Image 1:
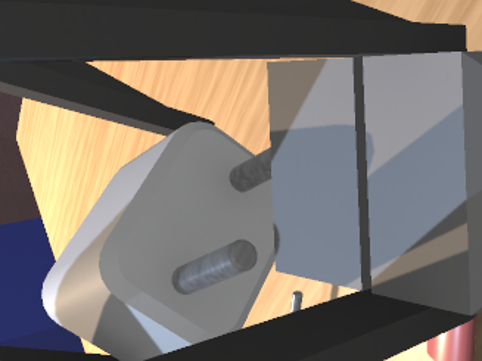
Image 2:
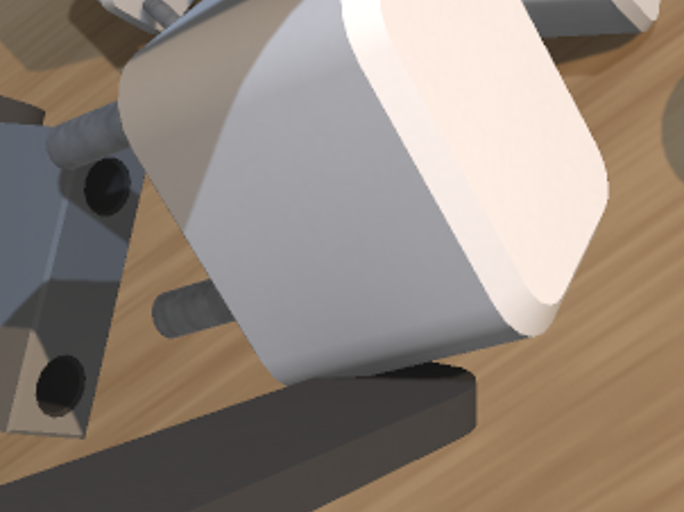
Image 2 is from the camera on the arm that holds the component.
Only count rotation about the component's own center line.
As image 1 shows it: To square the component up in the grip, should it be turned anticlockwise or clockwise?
Anticlockwise

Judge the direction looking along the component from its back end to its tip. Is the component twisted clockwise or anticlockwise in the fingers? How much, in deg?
Anticlockwise, 23 deg
